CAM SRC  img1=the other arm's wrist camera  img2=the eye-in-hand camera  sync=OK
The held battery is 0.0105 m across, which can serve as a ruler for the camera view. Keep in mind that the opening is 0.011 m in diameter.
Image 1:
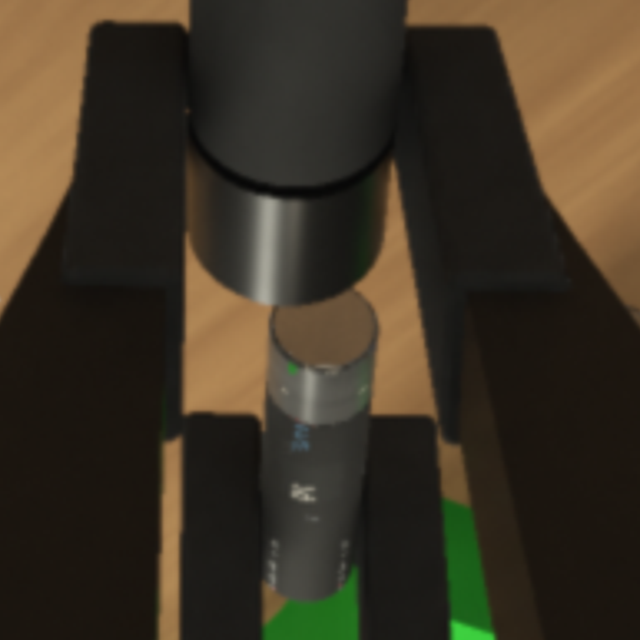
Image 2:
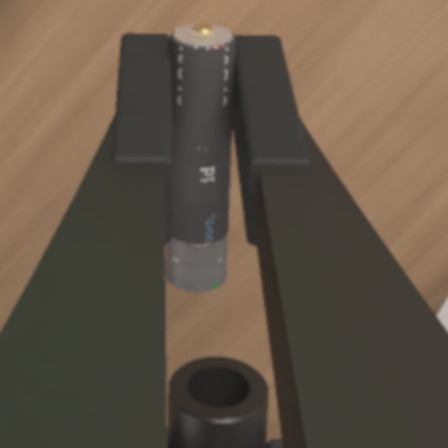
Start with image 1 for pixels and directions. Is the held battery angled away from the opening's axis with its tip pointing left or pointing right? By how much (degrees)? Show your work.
Tip at (324, 324)
30 mm back along its center line: (310, 490)
If it were straight, that would be at (311, 496)
The difference has a component of 0.7 px left
At about 9.74 px/mm, that's 0.7 / 9.74 = 0.1 mm
Its tail end leans asin(0.1 / 30) = 0° that way
So: 0°
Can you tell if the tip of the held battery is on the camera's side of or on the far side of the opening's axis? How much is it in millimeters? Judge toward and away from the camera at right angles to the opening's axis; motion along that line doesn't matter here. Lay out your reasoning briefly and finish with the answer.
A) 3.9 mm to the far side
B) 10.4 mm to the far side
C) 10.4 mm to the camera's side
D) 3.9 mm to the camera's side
Image 1: tip at (324, 324), opening at (285, 227)
Image 2: tip at (195, 277), opening at (218, 386)
Let g be the gap along the axis, d the offset away from image 1's camera, and s the offset to the right in image 1
s ≈ 4.0 mm
In image 1 it looks 8.8 mm out along the axis: 0.61 g - 0.79 d + 0.01 s = 8.8
In image 2 it looks 17.3 mm out along the axis: 0.79 g + 0.61 d - 0.09 s = 17.3
Solving: g = 19.4 mm, d = 3.9 mm
So: A
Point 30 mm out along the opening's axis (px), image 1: (275, 419)
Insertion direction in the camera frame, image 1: [0.01, -0.73, -0.69]
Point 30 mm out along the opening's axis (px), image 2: (224, 233)
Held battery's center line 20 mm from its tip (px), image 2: (199, 170)
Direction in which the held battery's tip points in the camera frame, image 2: [-0.02, 0.96, 0.29]
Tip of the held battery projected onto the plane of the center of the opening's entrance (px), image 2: (193, 372)
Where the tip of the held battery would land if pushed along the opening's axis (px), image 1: (333, 195)
